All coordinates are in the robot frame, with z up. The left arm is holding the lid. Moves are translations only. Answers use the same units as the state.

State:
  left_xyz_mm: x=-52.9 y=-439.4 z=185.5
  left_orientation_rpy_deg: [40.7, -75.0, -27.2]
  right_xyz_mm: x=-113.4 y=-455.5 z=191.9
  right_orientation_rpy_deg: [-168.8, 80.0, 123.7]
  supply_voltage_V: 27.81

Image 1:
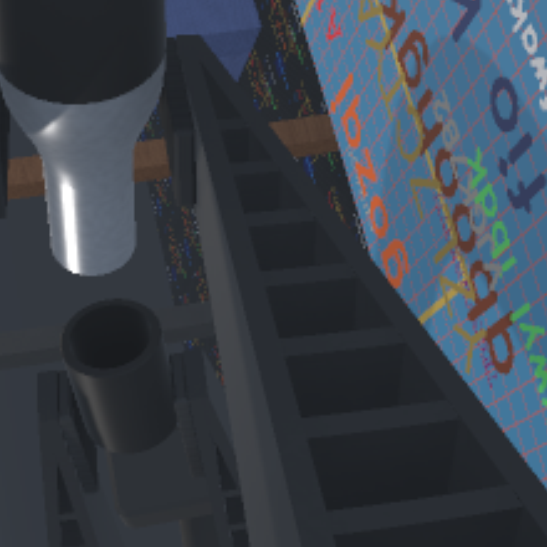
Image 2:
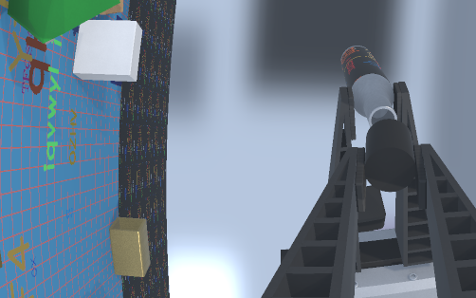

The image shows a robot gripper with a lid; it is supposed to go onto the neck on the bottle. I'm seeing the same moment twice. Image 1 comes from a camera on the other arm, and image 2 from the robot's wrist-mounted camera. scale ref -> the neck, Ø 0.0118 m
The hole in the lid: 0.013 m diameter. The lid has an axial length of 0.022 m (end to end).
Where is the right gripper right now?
x=-113.4 y=-455.5 z=191.9

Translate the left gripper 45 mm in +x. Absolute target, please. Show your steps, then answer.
Now at x=-52.9 y=-439.4 z=185.5
Move by x=45.0 y=0.0 z=0.0
x: -52.9 + 45.0 = -7.9
y: -439.4 + 0.0 = -439.4
z: 185.5 + 0.0 = 185.5
=> x=-7.9 y=-439.4 z=185.5
